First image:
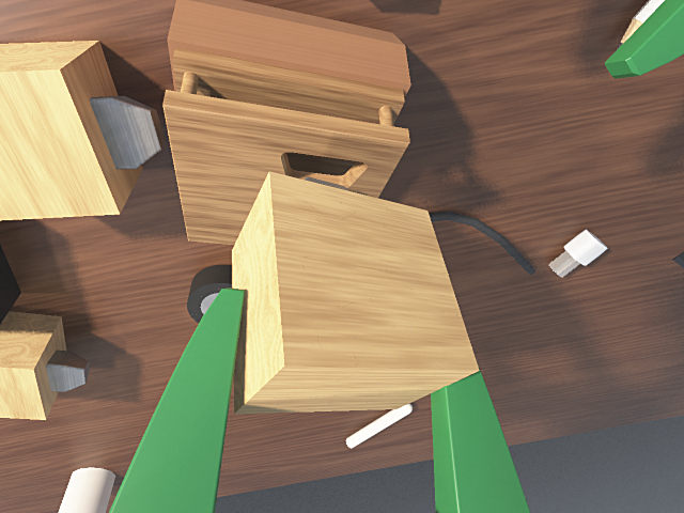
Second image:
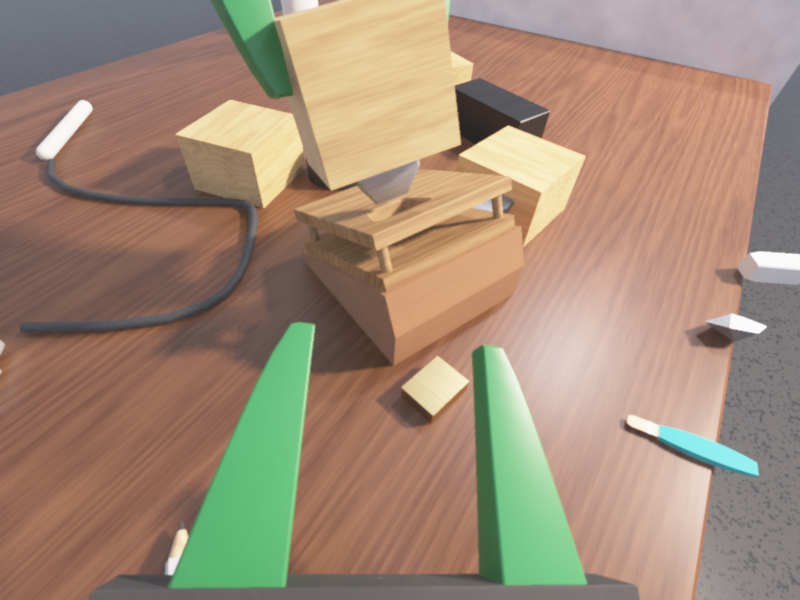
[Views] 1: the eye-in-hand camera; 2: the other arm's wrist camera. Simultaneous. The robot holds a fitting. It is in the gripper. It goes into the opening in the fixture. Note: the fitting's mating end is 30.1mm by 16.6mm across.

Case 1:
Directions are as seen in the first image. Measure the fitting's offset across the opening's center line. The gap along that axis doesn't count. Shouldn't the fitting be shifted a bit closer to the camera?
Yes
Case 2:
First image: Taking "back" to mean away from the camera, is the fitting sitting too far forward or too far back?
too far back
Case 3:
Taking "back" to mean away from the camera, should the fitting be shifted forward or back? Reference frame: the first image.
forward
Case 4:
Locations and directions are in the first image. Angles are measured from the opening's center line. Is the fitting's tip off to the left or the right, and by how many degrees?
The left, 6°
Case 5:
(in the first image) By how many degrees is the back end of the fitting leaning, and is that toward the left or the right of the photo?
6°, toward the right.
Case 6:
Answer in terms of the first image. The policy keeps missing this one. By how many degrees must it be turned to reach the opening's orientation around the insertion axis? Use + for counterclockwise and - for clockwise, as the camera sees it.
14°
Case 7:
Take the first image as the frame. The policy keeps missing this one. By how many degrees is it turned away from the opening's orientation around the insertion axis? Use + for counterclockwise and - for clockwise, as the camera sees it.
-14°
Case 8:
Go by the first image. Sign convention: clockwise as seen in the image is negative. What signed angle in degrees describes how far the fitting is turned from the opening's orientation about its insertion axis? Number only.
-14
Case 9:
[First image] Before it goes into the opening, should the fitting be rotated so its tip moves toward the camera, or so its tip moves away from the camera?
It should be rotated so its tip moves toward the camera.
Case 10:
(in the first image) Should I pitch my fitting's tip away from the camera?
No.
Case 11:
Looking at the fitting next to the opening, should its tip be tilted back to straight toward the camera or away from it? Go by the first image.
Its tip should be tilted back toward the camera.
